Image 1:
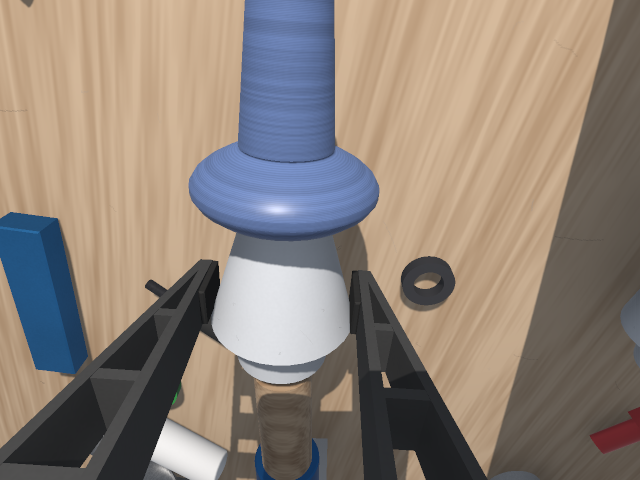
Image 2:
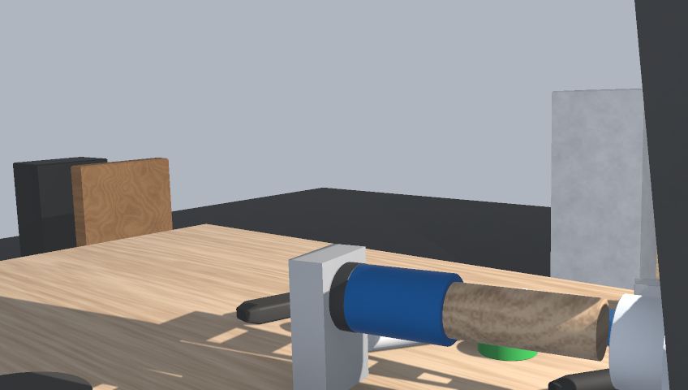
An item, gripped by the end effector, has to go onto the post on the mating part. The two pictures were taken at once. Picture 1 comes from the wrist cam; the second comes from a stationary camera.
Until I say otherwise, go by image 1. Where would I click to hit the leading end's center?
[282, 348]
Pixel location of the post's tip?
[282, 367]
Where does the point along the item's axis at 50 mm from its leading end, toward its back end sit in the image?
[285, 212]
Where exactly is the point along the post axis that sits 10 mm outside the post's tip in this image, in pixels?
[281, 344]
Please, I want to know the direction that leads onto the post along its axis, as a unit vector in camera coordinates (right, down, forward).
[-0.01, 0.86, 0.50]
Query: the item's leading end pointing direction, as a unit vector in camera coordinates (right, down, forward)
[-0.06, 0.86, 0.50]
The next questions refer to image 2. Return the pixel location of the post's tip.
[602, 329]
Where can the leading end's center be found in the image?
[621, 341]
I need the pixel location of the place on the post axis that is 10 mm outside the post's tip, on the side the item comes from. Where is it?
[637, 334]
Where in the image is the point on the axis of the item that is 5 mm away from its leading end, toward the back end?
[638, 343]
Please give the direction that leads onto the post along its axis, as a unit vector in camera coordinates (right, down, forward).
[-0.85, -0.04, 0.52]
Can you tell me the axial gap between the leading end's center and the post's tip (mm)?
5.3 mm
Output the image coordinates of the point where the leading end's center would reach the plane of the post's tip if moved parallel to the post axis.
[602, 338]
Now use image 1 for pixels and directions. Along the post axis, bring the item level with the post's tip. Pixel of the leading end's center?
[282, 360]
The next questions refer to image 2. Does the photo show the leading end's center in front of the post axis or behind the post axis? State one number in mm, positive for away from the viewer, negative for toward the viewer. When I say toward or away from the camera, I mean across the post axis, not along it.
1.2
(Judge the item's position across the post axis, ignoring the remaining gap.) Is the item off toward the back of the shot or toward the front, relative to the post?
Toward the back
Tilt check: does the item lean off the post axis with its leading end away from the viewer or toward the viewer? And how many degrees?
Away, 3°
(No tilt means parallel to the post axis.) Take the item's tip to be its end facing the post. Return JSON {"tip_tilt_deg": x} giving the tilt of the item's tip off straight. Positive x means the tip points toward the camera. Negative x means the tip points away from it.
{"tip_tilt_deg": -3}
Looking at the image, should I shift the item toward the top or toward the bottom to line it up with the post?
Shift it toward the top of the image.
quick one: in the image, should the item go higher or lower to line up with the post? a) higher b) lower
a
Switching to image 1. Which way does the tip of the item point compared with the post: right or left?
Left
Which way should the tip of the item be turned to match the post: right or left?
Right
